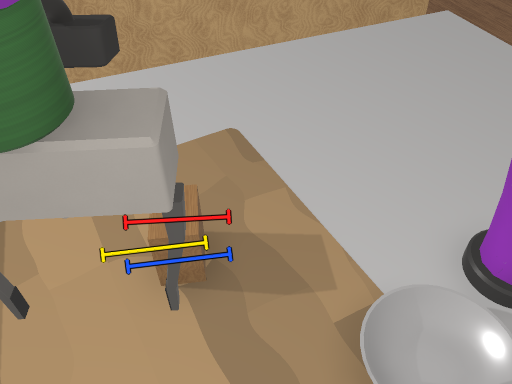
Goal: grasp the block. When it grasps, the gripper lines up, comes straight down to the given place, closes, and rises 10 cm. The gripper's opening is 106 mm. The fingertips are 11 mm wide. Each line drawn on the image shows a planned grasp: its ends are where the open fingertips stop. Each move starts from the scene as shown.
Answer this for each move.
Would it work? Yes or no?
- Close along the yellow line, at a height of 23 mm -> Yes
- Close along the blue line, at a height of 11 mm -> Yes
